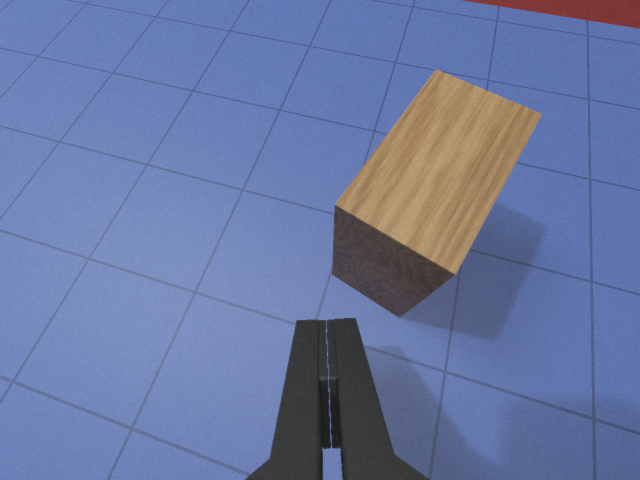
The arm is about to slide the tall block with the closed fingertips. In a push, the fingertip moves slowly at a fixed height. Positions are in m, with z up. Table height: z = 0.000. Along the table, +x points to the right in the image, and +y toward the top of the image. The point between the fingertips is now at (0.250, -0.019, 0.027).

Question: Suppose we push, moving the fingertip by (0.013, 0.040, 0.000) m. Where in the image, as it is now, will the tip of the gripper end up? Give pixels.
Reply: (364, 231)

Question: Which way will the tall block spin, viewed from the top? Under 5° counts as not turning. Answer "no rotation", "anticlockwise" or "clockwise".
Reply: clockwise
